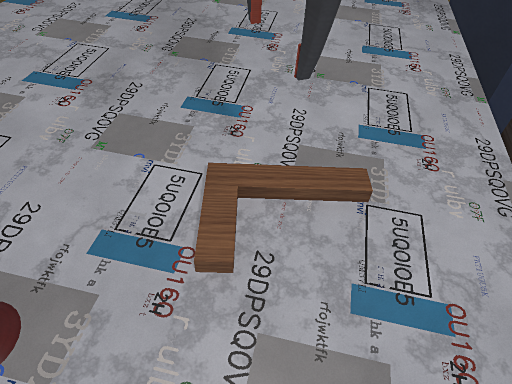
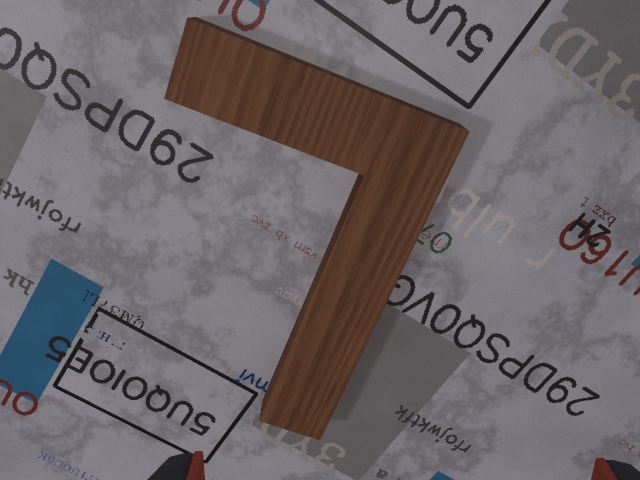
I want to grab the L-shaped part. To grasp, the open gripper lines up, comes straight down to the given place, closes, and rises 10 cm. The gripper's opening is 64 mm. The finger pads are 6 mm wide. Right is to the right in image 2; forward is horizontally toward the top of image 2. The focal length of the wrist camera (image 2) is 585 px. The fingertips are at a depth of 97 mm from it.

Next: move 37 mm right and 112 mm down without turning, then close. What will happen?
A finger hits the L-shaped part on the way in.
